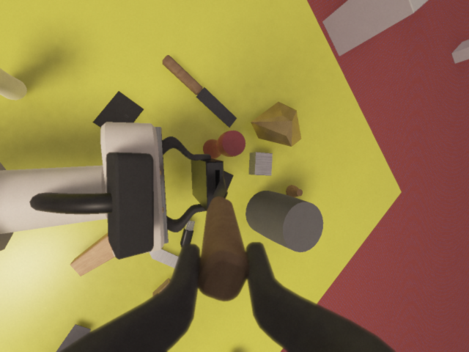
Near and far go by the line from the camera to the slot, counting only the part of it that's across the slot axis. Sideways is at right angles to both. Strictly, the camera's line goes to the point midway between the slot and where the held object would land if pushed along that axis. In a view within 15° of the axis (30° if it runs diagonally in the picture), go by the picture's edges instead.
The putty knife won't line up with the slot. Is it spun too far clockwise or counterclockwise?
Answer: It's spun 26° too far clockwise.

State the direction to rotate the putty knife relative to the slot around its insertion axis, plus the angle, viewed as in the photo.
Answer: counterclockwise, 26°

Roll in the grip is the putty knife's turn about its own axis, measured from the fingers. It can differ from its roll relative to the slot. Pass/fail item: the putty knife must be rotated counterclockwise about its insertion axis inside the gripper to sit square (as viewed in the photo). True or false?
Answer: True

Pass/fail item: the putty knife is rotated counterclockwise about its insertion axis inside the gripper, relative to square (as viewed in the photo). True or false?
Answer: False

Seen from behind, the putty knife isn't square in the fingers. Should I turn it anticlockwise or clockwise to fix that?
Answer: anticlockwise

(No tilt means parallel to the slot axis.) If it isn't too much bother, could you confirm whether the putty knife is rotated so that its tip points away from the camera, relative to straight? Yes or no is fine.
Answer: Yes

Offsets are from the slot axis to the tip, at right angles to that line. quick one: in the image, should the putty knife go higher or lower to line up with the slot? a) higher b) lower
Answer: a

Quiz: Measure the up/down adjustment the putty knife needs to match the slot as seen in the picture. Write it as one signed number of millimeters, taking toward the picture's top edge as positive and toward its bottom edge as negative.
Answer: +1.8 mm

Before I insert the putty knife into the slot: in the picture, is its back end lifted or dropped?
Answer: Dropped

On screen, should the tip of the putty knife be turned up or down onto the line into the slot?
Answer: down

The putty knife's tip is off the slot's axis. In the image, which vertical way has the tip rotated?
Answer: Up
